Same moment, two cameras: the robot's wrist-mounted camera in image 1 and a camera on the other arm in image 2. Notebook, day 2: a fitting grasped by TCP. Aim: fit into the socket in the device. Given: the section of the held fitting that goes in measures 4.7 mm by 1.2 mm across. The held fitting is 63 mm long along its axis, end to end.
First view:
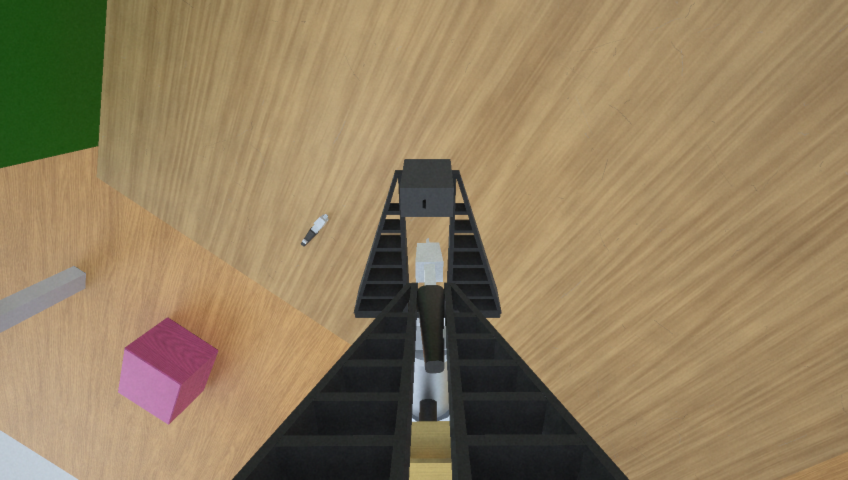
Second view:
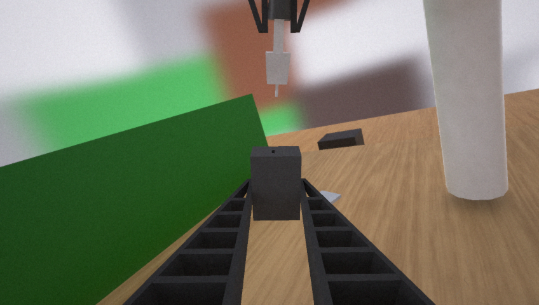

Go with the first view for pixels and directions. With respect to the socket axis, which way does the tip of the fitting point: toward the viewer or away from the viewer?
Toward
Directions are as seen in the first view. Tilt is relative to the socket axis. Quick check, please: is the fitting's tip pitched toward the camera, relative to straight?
Yes
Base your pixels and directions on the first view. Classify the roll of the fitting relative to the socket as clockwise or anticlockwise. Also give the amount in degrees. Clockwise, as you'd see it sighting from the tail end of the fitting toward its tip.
Can't tell exactly from this view: somewhere between 24 degrees clockwise and 5 degrees anticlockwise. I'd look again from closer, or from another side.
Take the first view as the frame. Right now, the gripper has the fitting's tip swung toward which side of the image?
Left
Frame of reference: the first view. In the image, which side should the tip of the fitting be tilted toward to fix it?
Right
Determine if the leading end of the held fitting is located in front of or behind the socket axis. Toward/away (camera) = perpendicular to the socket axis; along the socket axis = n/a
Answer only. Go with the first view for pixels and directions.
Behind
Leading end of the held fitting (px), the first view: [427, 242]
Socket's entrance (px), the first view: [424, 204]
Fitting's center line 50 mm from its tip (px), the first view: [432, 333]
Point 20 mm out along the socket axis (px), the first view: [423, 224]
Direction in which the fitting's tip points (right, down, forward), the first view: [-0.05, -0.61, 0.79]
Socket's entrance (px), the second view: [273, 151]
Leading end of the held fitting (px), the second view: [276, 96]
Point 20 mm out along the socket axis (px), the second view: [272, 114]
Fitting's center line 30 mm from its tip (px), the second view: [278, 26]
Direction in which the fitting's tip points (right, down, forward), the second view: [-0.03, 0.91, 0.42]
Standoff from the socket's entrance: 30 mm
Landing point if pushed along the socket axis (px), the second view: [276, 153]
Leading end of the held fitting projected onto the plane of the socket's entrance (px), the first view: [428, 209]
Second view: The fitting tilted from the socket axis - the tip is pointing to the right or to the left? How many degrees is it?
Left, 2 degrees
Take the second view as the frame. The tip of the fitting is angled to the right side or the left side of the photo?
It is angled to the left side.
